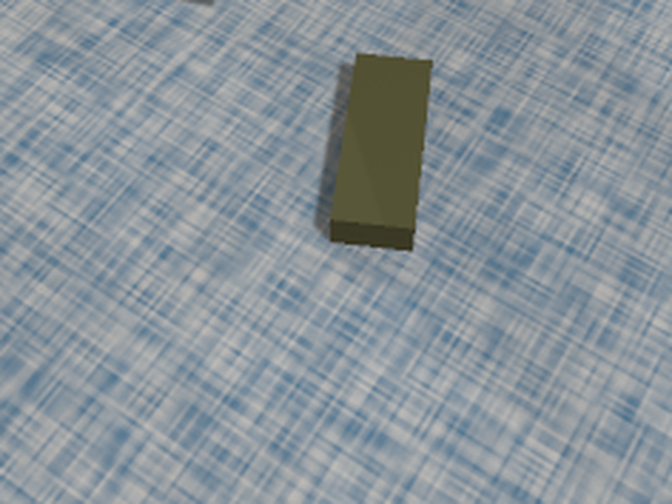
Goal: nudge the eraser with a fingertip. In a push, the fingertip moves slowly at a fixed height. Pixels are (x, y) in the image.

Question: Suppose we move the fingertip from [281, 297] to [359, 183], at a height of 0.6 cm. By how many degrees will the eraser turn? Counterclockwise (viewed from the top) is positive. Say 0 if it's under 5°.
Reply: 0
